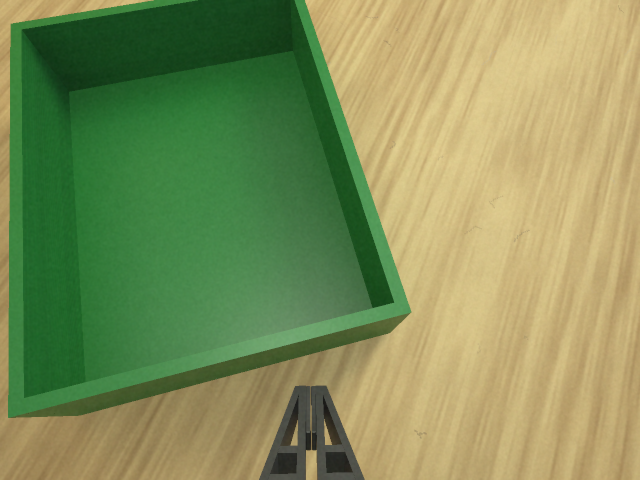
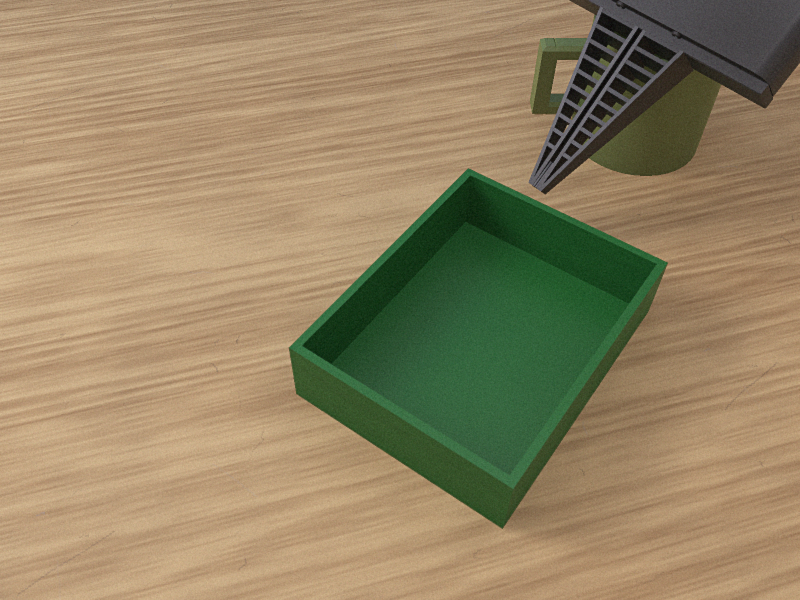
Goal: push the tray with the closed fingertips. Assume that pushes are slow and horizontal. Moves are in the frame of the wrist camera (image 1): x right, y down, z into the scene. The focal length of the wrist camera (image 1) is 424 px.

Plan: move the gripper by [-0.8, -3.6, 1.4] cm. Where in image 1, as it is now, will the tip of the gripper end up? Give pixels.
[286, 264]

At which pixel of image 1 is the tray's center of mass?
[201, 184]

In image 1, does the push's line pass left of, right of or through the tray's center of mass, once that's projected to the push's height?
Right of it

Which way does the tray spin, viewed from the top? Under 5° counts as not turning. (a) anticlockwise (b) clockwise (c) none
a

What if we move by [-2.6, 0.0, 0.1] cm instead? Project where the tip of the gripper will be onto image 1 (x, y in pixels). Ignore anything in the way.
[219, 393]
